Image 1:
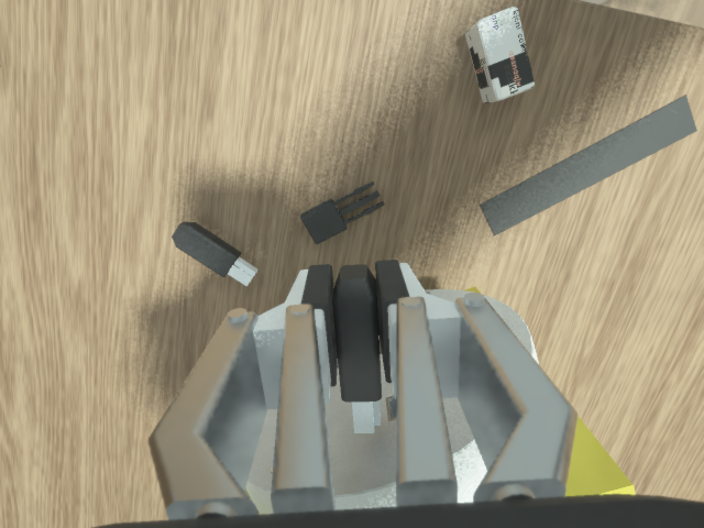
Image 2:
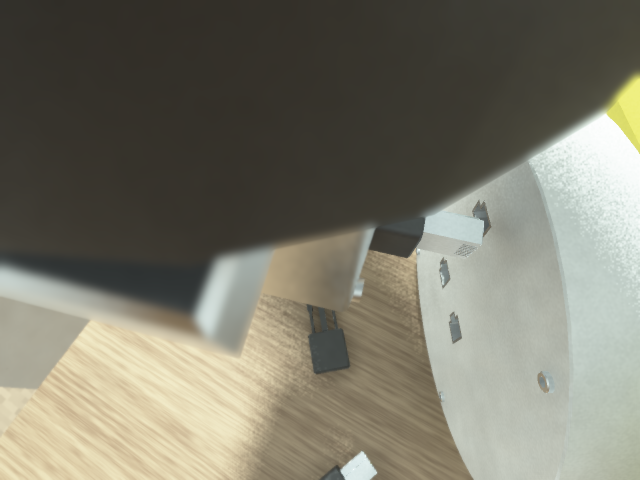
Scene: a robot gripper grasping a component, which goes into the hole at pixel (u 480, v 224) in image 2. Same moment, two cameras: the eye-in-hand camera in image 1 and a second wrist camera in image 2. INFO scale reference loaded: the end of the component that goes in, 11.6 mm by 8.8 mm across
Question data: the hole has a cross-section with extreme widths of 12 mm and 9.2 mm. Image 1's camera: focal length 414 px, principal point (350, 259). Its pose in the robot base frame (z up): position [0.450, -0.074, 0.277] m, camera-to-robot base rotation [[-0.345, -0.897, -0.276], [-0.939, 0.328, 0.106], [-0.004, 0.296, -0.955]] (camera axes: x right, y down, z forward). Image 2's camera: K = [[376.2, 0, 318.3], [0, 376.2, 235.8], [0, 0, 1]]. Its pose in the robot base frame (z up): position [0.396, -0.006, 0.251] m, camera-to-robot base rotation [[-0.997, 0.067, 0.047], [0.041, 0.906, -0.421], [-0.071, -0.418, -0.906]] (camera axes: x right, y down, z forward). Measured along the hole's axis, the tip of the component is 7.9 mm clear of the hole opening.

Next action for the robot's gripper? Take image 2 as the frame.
Tilt the component's tail end 16.4° down in the image and 2.9° towards the camera, pivoting on its tip. Turn it 2.8° counterclockwise, as seen from its tail end. Shift the component 4.7 mm up in the image and 16.4 mm away from the camera. Then guide it straight in.
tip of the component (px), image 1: (364, 421)
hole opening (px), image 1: (398, 405)
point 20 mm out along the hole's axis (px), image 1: (380, 361)
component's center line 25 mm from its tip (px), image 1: (360, 359)
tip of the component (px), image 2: (474, 240)
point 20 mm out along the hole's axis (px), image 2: (414, 228)
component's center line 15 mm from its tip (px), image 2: (418, 228)
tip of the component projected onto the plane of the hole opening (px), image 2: (505, 238)
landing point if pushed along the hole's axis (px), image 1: (372, 439)
